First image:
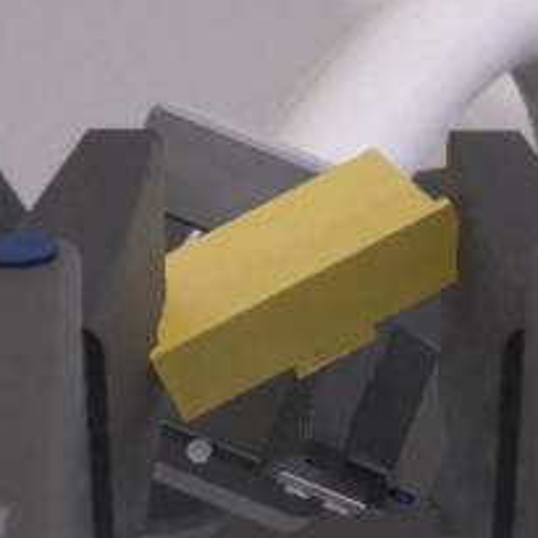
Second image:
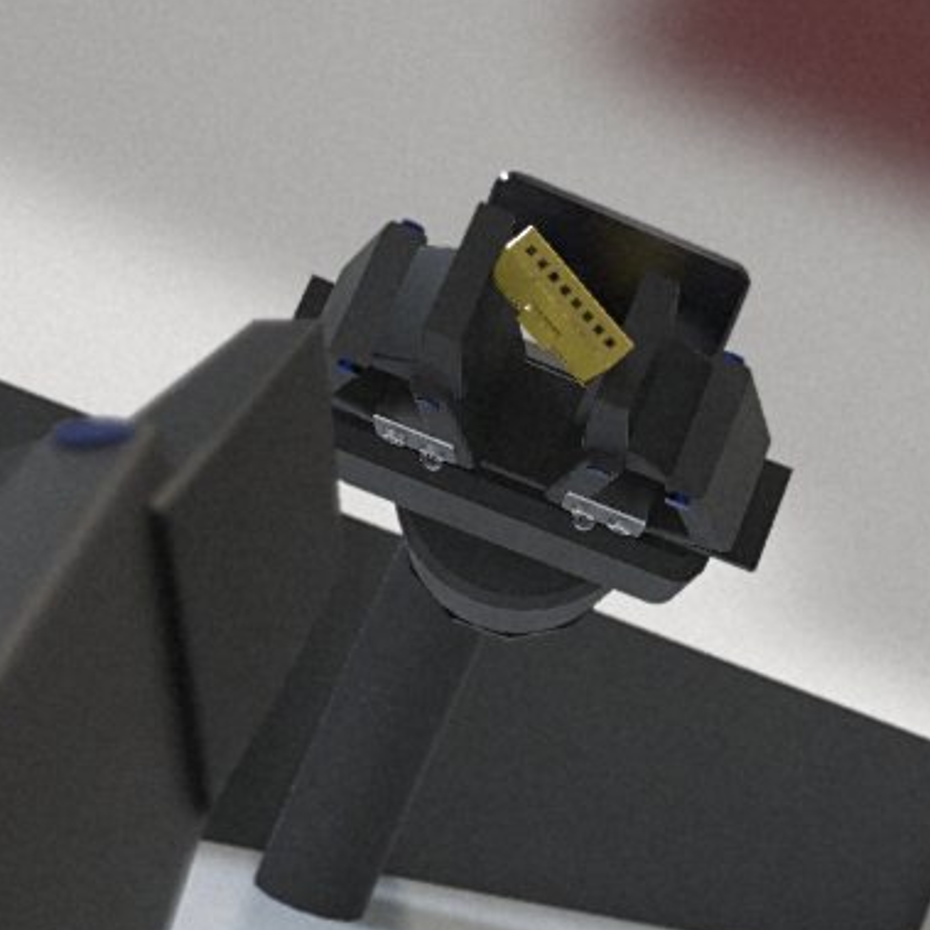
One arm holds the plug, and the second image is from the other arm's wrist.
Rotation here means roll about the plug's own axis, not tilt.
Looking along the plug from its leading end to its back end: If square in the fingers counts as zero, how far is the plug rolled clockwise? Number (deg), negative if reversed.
+27

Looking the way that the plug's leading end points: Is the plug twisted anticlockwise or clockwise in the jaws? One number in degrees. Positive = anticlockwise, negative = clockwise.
+27

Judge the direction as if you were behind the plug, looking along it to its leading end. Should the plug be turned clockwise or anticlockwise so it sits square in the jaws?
Clockwise
